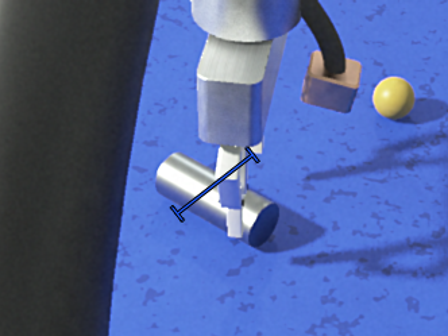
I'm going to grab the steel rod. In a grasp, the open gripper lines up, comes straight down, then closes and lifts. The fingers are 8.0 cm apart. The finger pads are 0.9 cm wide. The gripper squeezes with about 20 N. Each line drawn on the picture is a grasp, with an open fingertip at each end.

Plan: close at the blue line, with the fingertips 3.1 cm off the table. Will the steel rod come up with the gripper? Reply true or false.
false
